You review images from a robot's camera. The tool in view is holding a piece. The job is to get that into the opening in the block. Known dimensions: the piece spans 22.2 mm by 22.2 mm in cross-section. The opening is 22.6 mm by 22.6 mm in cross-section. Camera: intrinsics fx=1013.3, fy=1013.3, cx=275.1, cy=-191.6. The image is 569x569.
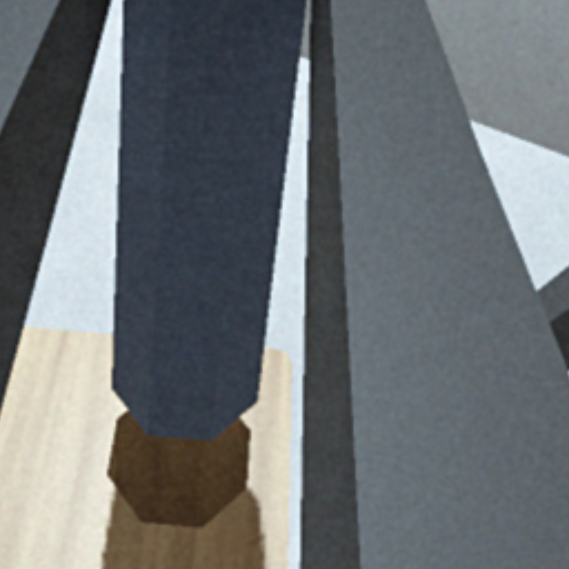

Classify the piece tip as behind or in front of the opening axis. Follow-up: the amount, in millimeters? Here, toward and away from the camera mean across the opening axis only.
0.0 mm

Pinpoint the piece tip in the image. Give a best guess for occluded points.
(187, 371)

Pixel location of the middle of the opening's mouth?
(180, 451)

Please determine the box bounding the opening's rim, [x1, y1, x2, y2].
[107, 385, 250, 527]

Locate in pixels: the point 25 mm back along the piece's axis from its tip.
(196, 254)

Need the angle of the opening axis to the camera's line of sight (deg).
33 deg

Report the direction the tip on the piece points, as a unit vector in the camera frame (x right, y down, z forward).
[-0.09, 0.90, 0.42]

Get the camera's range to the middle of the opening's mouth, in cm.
19.6 cm

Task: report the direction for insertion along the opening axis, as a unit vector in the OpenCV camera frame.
[-0.09, 0.90, 0.42]

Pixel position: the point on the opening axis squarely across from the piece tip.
(186, 371)

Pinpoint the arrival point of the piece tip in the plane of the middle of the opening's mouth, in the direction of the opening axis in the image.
(181, 451)
